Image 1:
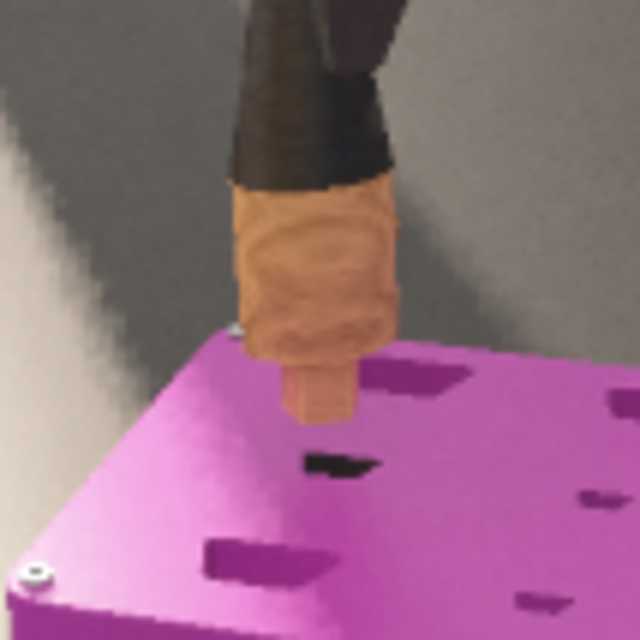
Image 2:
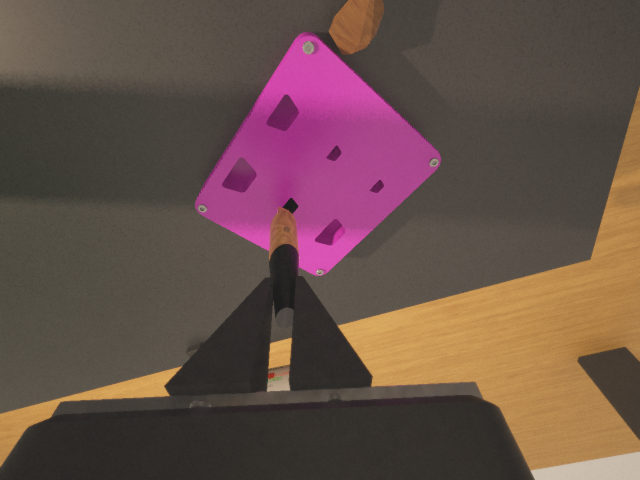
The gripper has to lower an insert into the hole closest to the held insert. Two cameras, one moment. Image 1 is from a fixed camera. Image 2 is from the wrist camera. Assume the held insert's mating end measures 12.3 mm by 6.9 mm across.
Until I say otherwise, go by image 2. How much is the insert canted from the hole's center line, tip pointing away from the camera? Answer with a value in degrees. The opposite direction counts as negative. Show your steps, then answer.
Tip at (282, 215)
50 mm back along its center line: (284, 276)
If it were straight, that would be at (279, 274)
The difference has a component of 2.4 px away from the camera
At about 1.57 px/mm, that's 2.4 / 1.57 = 1.5 mm
Its tail end leans asin(1.5 / 50) = 2° that way, so its tip points towards the camera
=> -2
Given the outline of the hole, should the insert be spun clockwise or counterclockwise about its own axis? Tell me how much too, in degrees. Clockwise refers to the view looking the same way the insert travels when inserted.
clockwise, 28°
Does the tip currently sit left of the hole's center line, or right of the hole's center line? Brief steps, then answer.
Tip at (282, 215), hole at (289, 208)
Gap along the axis ≈ 7.4 mm
Pushed straight in, it lands at (283, 208)
Its miss has a component of 6.4 px left
Scale that way ≈ 1.66 px/mm
Offset = 6.4 / 1.66 = 3.9 mm
=> left
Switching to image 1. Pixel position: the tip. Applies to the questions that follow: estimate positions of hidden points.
(323, 413)
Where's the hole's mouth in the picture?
(336, 466)
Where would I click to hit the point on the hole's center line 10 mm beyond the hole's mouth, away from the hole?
(334, 407)
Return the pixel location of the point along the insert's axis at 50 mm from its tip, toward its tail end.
(308, 113)
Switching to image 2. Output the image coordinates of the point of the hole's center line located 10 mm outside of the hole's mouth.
(289, 217)
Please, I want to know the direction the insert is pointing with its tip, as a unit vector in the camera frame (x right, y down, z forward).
[-0.11, -0.63, 0.77]
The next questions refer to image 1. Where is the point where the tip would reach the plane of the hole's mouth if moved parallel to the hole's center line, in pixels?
(325, 456)
